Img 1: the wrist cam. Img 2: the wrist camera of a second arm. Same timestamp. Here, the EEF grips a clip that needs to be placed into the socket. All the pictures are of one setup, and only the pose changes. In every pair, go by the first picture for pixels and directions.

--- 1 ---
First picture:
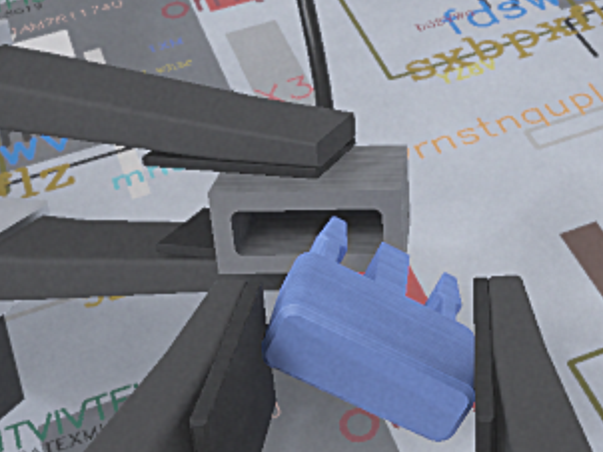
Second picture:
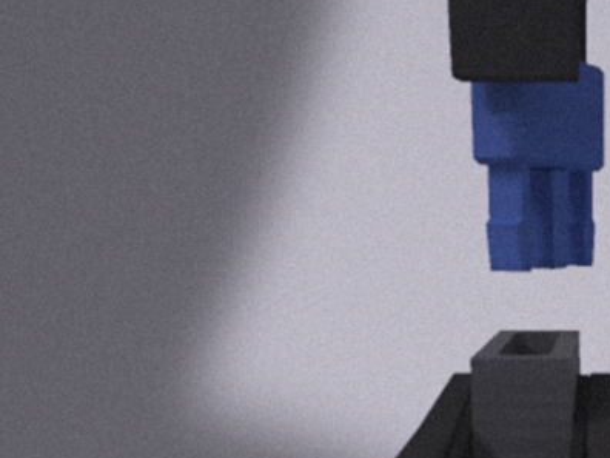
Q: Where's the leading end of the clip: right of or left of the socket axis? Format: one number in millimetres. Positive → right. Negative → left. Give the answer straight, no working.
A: 13.8
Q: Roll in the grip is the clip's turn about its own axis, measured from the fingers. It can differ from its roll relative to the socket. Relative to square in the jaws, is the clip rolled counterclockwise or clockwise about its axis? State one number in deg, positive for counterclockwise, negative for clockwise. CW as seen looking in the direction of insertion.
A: -30
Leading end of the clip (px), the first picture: (385, 265)
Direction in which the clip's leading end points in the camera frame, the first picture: [0.01, -0.48, 0.88]
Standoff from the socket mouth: 11.5 mm

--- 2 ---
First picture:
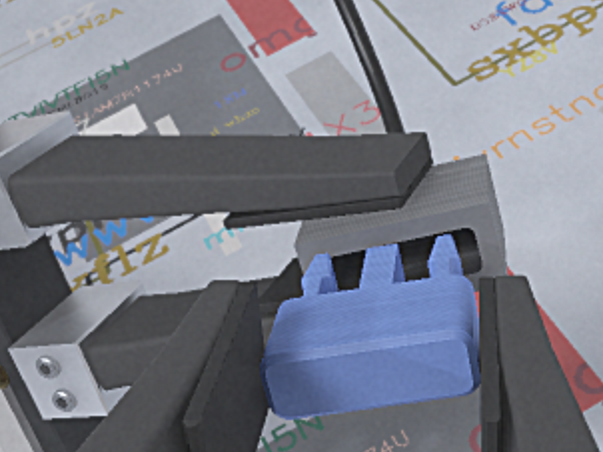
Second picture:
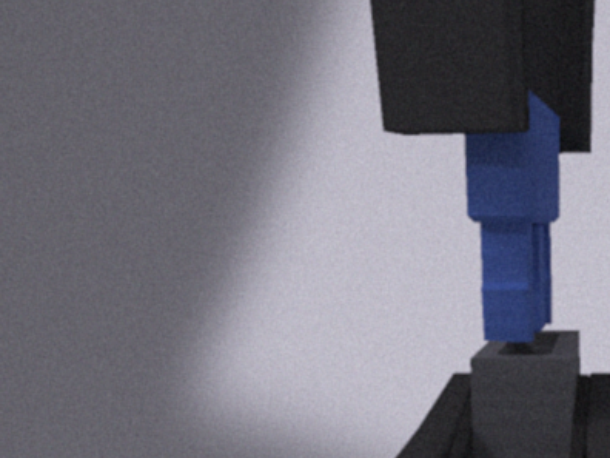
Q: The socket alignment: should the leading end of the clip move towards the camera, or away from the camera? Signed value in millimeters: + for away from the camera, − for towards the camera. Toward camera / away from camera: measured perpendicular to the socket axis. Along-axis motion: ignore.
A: 0.6
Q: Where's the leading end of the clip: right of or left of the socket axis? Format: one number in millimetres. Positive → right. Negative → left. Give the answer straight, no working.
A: -2.4
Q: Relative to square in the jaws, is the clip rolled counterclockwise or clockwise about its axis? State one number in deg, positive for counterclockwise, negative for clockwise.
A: 8
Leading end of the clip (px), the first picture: (387, 265)
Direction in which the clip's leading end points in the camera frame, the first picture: [0.01, -0.48, 0.88]
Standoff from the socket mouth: 2.2 mm

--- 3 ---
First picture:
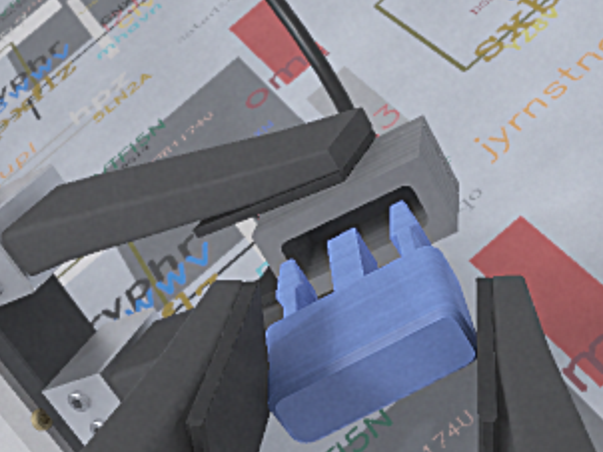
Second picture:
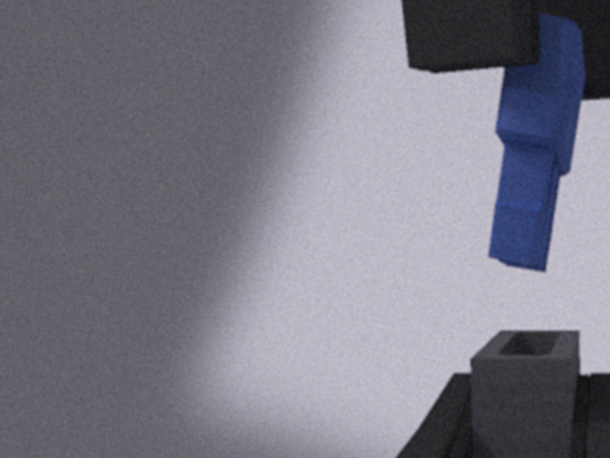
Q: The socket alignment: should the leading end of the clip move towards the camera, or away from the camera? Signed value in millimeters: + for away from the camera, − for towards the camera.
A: 2.8
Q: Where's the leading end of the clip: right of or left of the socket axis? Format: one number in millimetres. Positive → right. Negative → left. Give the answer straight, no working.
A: 0.2
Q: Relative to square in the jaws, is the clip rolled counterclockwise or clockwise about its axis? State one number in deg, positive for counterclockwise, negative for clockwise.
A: 25
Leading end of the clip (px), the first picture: (351, 250)
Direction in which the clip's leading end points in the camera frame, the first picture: [-0.17, -0.55, 0.82]
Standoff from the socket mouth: 12.6 mm

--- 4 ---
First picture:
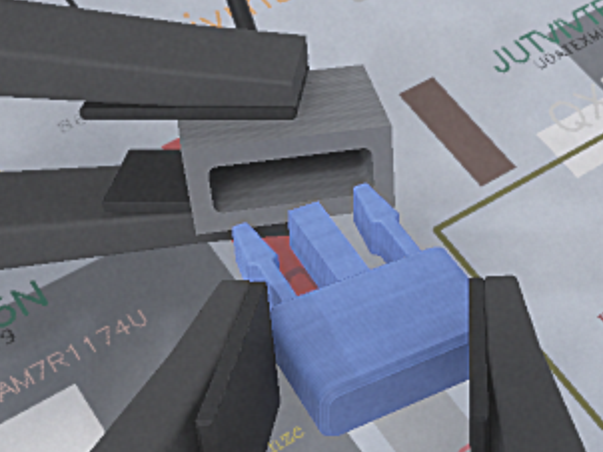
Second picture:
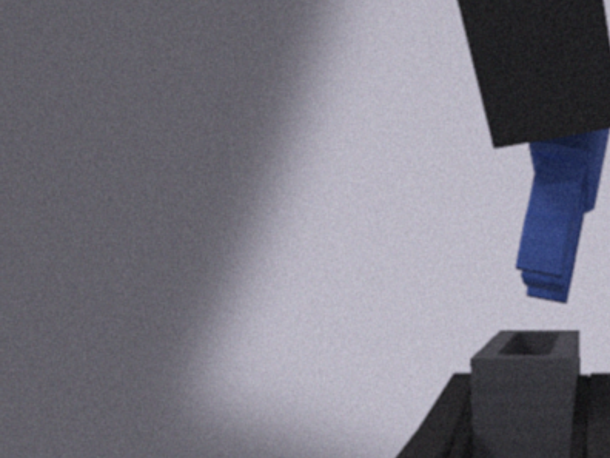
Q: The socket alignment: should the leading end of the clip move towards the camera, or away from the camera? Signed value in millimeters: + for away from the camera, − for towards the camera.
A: -2.1
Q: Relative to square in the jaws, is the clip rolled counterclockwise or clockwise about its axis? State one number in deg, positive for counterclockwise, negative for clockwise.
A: -7
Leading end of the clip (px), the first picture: (302, 222)
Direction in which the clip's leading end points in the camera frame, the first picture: [-0.52, -0.66, 0.54]
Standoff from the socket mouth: 9.3 mm
